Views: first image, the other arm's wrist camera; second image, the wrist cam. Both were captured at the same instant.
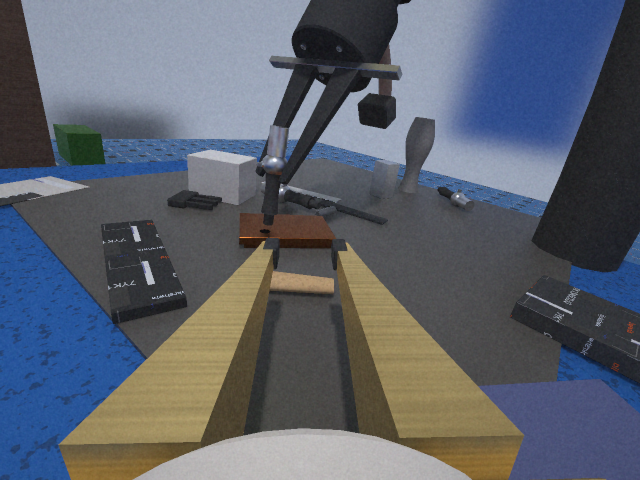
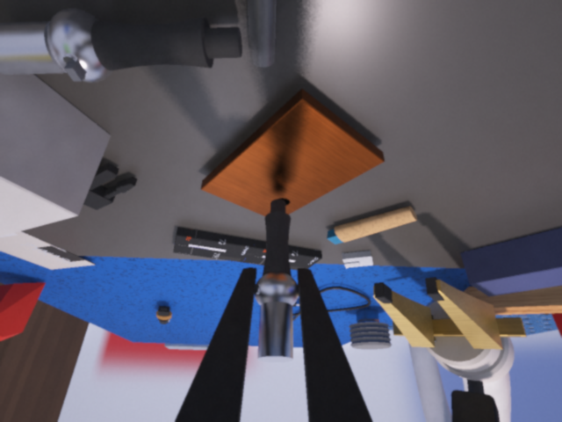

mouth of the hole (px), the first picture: (265, 231)
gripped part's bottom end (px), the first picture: (268, 223)
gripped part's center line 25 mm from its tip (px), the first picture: (271, 194)
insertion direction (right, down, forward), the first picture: [-0.13, 0.91, 0.40]
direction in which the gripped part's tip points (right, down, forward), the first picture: [-0.18, 0.92, 0.35]
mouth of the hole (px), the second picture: (282, 202)
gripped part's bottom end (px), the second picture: (278, 203)
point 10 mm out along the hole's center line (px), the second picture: (282, 217)
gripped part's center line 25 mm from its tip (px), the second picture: (277, 244)
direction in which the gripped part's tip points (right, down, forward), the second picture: [0.01, -0.82, 0.57]
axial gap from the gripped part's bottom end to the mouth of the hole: 4.3 mm
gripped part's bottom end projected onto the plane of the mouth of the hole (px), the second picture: (278, 196)
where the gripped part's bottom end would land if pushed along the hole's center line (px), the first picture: (267, 228)

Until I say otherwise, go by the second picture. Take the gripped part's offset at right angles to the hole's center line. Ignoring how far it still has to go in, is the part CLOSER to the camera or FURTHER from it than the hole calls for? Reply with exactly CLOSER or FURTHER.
CLOSER

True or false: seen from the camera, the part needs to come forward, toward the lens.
False

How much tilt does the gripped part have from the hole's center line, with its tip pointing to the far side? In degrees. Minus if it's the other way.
4

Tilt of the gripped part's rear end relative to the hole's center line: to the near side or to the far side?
near side

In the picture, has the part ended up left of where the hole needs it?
Yes

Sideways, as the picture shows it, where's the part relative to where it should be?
Too far left
